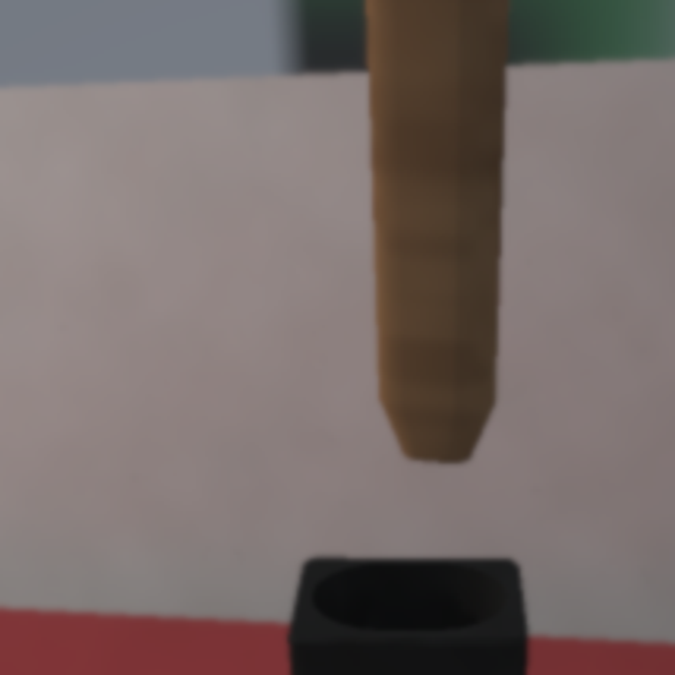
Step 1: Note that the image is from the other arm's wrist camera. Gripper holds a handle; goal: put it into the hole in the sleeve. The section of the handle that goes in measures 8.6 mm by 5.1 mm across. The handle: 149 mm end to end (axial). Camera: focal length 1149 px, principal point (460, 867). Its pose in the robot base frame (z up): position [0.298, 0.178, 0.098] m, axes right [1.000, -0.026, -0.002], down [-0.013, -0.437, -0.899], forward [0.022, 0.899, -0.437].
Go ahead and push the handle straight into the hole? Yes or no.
No. Turn the handle 15 deg anticlockwise, as seen from its back end. Then push it straight in.

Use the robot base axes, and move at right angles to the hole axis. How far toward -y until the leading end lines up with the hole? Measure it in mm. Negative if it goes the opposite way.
1.9

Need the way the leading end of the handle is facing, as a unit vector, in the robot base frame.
[-0.01, 0.23, -0.97]

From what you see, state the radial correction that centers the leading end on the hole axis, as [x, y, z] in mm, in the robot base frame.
[-2.2, -1.9, -0.4]

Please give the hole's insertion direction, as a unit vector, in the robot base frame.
[-0.01, 0.23, -0.97]
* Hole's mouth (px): (409, 595)
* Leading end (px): (437, 455)
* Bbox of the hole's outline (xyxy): [312, 562, 507, 630]
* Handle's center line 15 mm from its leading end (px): (437, 227)
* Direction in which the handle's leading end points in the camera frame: [-0.01, 0.78, 0.63]
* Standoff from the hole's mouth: 10.3 mm
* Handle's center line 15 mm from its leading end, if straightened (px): (437, 227)
